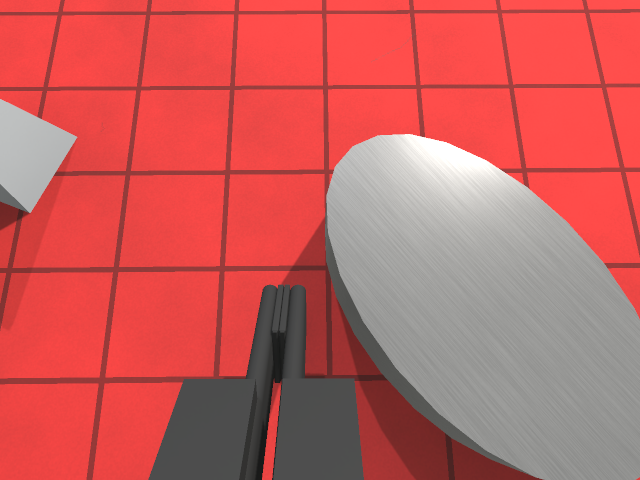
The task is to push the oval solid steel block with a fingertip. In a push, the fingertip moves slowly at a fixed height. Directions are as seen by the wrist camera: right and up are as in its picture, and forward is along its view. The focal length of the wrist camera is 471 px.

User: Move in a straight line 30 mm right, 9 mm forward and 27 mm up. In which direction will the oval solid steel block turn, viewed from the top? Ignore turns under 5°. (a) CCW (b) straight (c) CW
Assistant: c

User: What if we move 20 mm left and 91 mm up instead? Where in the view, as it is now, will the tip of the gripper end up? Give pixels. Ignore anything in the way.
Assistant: (219, 7)

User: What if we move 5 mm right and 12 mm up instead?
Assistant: (300, 267)

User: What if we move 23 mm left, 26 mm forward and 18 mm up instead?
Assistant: (226, 247)

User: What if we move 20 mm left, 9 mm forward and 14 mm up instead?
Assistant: (225, 260)

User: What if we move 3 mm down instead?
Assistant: (285, 318)
